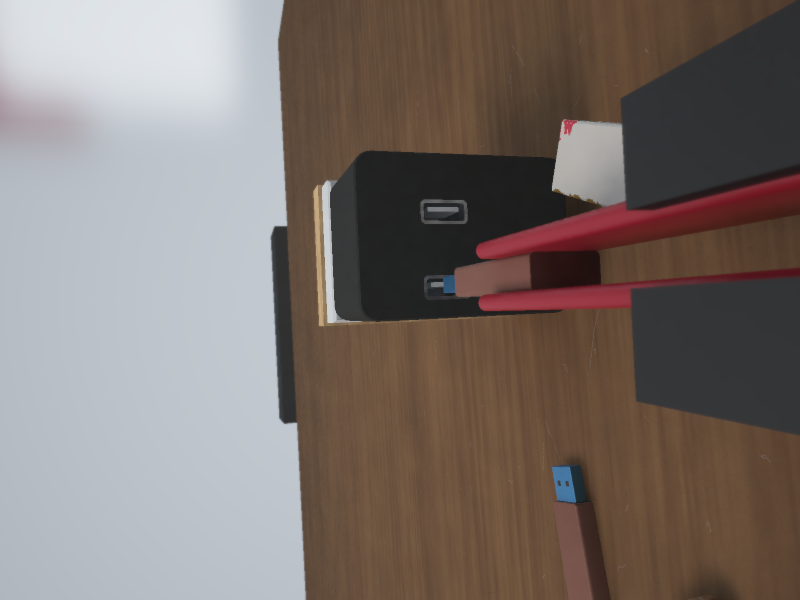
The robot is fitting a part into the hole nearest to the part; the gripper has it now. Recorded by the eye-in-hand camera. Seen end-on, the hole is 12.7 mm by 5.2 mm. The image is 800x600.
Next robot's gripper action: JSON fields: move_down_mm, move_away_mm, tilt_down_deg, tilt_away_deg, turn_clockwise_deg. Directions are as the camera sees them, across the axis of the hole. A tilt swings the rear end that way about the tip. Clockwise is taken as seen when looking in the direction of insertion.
{"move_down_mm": 0.2, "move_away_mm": -0.2, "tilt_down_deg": 0, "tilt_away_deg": 0, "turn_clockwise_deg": 0}
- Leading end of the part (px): (463, 284)
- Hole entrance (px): (447, 287)
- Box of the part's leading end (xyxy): [442, 275, 484, 293]
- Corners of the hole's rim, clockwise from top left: (426, 278), (467, 277), (468, 295), (427, 296)
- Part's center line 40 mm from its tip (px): (540, 273)
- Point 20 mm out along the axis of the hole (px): (476, 283)
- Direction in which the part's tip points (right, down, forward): [-0.29, 0.03, 0.96]
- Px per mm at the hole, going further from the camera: 3.2
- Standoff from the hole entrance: 11.2 mm
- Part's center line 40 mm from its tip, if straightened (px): (540, 273)
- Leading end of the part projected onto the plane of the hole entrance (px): (448, 286)
